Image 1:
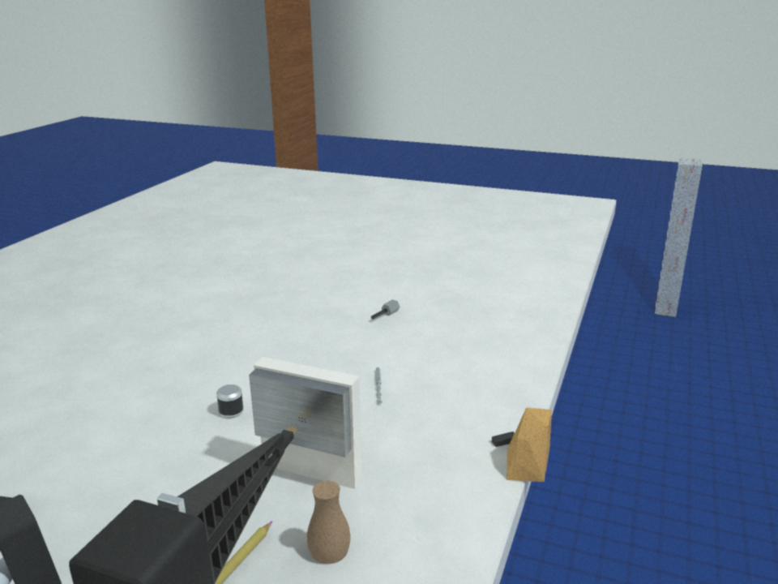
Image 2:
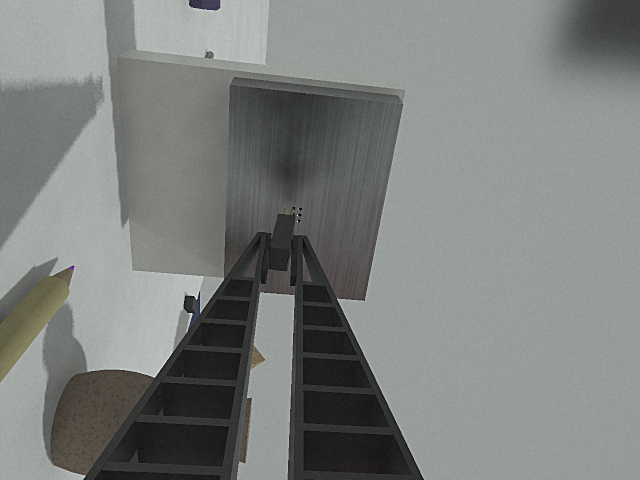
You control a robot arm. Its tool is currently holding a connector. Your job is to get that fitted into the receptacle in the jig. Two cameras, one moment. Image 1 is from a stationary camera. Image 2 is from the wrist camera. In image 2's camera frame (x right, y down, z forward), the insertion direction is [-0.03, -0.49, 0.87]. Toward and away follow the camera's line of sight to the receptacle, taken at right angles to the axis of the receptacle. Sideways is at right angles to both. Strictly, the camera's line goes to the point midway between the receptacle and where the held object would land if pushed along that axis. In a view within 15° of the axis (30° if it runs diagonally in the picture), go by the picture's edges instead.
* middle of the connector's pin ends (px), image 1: [293, 427]
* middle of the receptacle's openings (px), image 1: [302, 420]
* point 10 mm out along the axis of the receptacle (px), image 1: [296, 426]
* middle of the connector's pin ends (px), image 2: [288, 215]
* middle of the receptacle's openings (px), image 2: [296, 215]
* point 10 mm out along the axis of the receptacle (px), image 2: [296, 227]
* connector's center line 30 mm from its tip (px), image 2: [278, 259]
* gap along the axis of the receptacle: 7.9 mm
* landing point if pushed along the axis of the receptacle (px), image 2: [288, 205]
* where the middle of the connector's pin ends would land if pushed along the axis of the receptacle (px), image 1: [298, 422]
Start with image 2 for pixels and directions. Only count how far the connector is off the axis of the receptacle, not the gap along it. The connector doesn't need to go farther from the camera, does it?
Yes, it does.
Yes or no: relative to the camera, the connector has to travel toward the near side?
No
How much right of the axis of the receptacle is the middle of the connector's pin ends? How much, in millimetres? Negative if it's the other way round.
-3.0
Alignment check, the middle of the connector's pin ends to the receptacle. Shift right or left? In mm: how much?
right, 3.0 mm
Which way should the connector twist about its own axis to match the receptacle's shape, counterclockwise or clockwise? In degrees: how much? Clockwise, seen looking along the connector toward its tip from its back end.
clockwise, 1°
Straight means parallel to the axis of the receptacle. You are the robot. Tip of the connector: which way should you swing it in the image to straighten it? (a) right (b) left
b
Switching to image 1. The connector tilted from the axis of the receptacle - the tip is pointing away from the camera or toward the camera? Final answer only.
toward
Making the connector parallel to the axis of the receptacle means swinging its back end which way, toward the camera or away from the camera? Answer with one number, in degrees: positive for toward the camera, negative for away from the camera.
+3
